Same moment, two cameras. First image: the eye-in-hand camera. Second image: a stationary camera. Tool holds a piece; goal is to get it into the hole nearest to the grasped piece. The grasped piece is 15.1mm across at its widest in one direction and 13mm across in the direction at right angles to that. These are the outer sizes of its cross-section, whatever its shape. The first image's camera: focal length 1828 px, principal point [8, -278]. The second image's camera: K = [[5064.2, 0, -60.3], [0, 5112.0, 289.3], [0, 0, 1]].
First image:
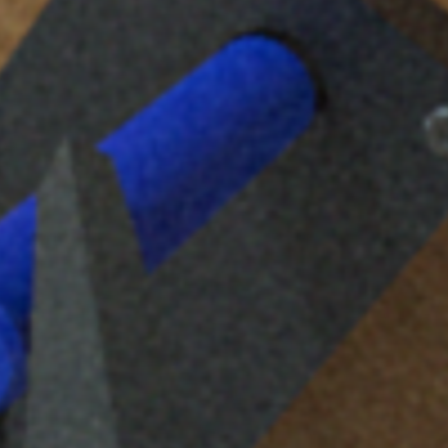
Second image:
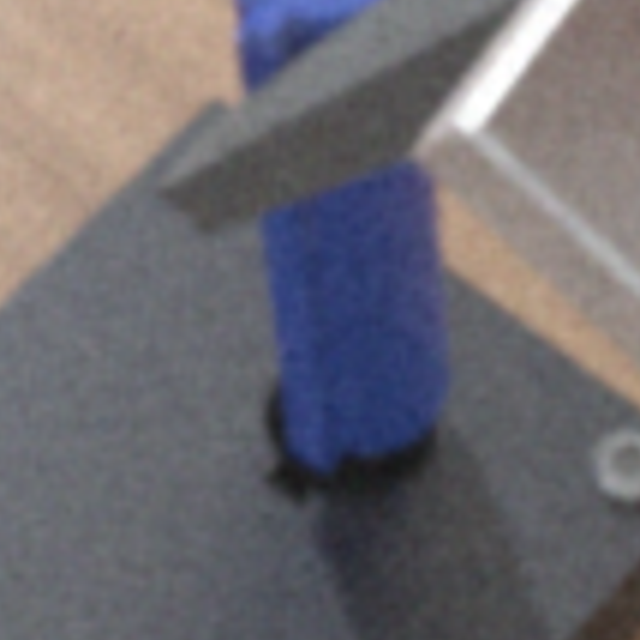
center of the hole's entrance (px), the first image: [268, 87]
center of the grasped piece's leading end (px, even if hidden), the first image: [265, 88]
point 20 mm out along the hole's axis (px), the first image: [212, 139]
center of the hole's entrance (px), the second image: [353, 417]
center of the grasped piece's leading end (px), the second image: [368, 382]
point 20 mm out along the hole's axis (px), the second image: [372, 284]
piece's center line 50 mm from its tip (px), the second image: [335, 62]
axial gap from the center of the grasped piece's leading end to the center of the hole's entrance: 3.9 mm
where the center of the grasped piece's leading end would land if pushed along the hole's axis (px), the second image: [364, 407]
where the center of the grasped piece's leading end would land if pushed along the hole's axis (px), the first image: [275, 79]
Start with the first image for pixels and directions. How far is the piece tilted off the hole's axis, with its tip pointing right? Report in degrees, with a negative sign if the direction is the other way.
6.4
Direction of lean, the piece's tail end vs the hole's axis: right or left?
left
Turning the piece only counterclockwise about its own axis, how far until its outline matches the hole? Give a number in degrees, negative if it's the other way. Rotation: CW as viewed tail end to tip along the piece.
-7.3
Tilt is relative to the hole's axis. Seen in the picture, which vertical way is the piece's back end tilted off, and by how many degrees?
Down, 4.8°
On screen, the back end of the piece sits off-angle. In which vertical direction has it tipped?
Down
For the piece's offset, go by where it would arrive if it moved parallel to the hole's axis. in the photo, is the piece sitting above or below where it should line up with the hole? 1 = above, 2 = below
1
